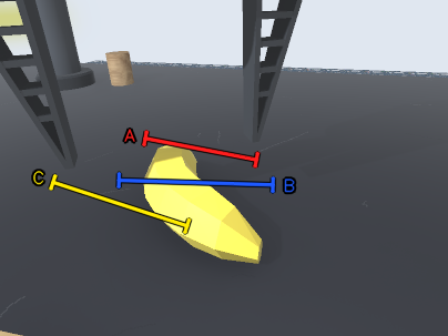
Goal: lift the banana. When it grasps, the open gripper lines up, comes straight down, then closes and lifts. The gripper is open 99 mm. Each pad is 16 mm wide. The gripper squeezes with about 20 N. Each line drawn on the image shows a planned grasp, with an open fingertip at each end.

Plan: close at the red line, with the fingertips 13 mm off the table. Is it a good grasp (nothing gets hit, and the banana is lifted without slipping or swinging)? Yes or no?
No
